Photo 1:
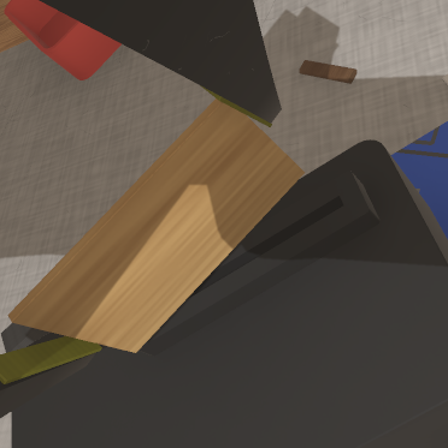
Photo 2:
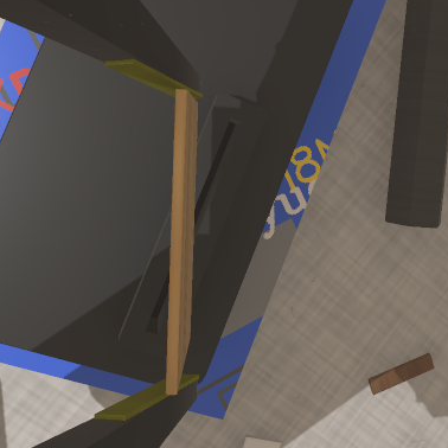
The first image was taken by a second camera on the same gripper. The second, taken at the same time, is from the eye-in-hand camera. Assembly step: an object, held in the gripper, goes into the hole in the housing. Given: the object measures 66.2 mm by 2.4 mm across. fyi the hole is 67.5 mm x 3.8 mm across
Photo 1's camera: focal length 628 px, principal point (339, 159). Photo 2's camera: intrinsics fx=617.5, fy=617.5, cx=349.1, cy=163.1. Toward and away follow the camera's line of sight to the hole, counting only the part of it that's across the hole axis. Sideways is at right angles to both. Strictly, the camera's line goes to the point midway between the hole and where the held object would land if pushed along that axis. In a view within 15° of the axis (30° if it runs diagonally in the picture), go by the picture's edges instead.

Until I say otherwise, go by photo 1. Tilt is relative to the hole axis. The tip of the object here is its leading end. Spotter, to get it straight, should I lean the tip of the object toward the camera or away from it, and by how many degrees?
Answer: Toward the camera, 7°
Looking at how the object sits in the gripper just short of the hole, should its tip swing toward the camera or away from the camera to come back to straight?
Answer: Its tip should swing 7° toward the camera.
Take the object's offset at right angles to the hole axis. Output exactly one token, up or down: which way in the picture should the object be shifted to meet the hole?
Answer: up
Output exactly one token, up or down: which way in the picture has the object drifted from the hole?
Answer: down
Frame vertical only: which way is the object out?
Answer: Toward the bottom
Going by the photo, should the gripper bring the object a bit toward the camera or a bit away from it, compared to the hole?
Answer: A bit away from the camera, 1.3 mm.
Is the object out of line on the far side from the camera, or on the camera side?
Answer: On the camera side, 1.3 mm.
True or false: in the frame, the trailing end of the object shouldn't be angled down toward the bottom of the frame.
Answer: True
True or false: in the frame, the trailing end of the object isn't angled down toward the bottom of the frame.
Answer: False
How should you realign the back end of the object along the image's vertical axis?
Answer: Tilt it up
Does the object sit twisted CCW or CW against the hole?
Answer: It sits twisted 20° CCW.
